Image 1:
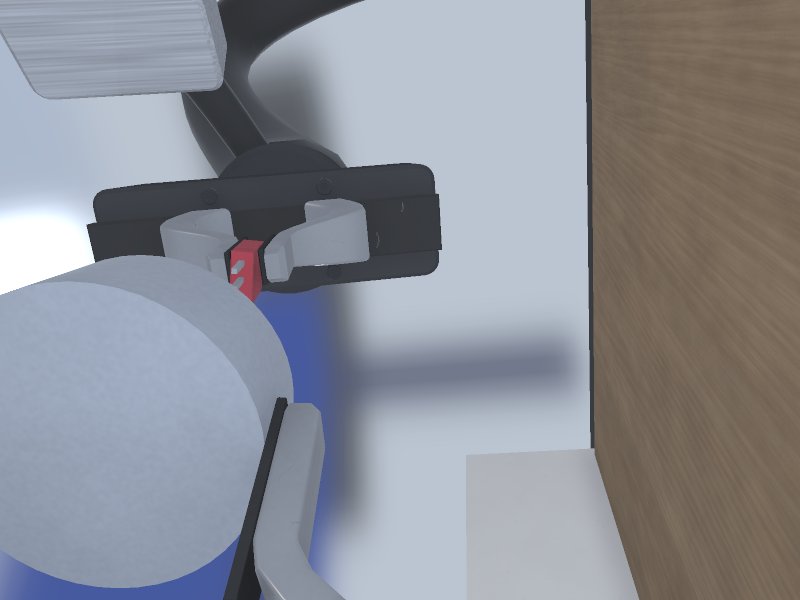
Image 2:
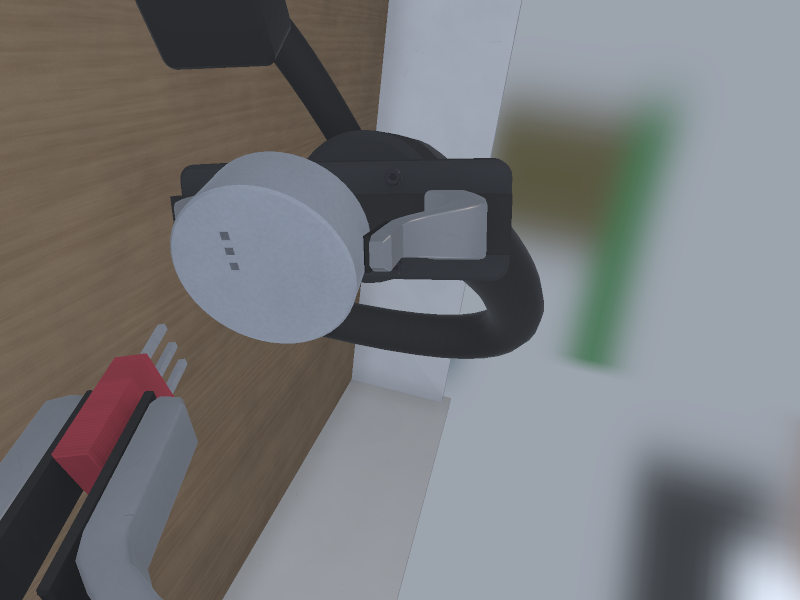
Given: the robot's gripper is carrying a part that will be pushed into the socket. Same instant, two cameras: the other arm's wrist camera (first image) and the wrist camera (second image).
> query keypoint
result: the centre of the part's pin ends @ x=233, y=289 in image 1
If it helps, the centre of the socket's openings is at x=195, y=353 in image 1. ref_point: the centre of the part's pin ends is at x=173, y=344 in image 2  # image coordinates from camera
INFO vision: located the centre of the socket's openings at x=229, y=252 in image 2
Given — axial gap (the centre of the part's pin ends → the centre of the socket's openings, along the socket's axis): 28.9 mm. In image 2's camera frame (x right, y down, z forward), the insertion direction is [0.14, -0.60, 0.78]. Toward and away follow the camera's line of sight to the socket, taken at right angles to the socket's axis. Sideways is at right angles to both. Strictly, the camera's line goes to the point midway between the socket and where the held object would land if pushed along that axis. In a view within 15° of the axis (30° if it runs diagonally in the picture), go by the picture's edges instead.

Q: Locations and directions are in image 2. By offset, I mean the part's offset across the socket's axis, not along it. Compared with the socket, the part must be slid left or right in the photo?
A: Left

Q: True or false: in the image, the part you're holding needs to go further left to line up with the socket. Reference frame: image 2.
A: True

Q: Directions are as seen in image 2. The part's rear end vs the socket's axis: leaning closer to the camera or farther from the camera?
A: Closer

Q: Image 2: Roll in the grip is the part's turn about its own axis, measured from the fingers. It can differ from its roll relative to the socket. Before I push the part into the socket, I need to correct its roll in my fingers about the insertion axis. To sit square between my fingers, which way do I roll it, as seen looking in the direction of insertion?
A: Clockwise

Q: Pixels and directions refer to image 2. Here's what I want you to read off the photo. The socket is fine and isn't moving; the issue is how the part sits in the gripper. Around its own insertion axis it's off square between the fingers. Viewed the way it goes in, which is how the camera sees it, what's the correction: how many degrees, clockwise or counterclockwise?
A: 11 degrees clockwise

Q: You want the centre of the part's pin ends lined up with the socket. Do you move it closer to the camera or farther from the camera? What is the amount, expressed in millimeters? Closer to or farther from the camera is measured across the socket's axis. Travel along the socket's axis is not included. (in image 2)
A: 4 mm farther

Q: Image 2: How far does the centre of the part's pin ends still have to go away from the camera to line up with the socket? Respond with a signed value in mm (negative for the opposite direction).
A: 4

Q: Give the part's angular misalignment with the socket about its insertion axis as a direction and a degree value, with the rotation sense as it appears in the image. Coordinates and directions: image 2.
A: anticlockwise 6 deg

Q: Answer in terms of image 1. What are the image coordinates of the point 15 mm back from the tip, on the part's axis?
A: x=246, y=272

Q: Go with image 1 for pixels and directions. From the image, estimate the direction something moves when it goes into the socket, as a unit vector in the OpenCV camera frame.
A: [-0.01, 0.26, -0.97]

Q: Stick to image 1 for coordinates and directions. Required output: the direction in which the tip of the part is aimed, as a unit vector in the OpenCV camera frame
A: [0.11, 0.26, -0.96]

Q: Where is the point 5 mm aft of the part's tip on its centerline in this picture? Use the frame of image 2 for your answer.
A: x=160, y=368

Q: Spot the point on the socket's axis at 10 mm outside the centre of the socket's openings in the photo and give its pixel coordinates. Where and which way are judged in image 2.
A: x=207, y=281

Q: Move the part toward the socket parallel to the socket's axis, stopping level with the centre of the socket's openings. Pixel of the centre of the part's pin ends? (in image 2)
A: x=244, y=243

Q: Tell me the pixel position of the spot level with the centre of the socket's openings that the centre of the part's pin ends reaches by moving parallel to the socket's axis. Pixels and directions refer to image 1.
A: x=167, y=339
